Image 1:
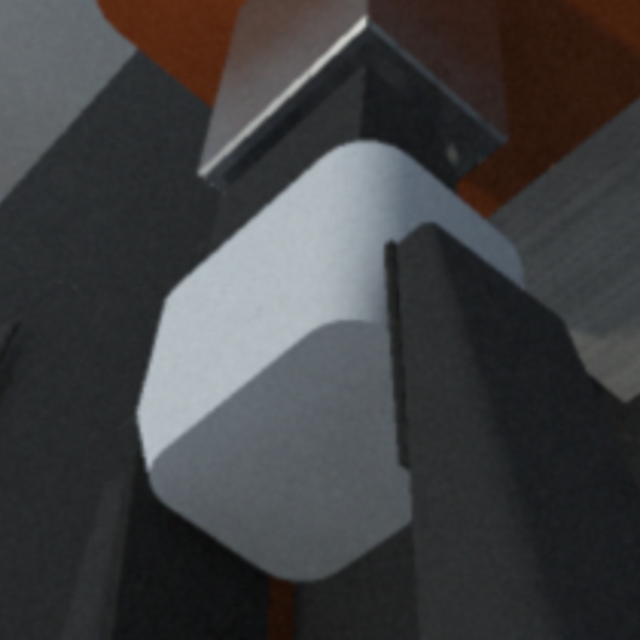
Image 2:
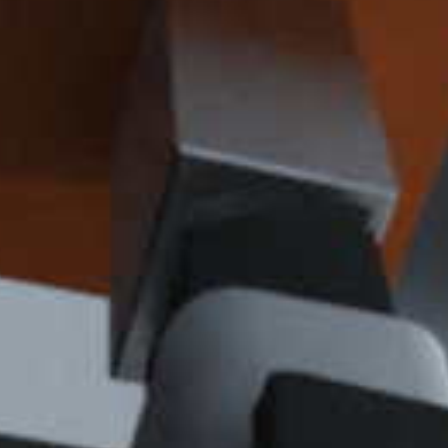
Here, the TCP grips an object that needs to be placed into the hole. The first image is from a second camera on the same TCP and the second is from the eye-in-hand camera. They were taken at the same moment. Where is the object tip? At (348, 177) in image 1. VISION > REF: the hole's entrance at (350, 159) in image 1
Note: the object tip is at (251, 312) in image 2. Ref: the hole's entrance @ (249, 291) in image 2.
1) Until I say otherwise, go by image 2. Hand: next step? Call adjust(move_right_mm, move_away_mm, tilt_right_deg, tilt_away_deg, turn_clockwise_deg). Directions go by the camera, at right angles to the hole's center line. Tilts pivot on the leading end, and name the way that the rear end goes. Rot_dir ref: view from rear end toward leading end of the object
adjust(0.0, 0.0, 0, 0, 0)

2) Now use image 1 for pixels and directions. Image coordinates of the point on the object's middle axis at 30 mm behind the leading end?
(326, 422)

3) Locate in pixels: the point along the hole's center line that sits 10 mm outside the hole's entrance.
(343, 226)

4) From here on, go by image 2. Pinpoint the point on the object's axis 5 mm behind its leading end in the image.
(256, 352)

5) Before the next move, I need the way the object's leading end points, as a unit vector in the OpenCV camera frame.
[-0.08, -0.61, 0.79]

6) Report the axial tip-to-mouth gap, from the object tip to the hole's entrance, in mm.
2.7 mm

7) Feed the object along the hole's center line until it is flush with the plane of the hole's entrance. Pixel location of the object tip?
(249, 291)

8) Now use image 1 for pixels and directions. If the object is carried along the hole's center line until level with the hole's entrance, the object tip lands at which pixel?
(350, 160)
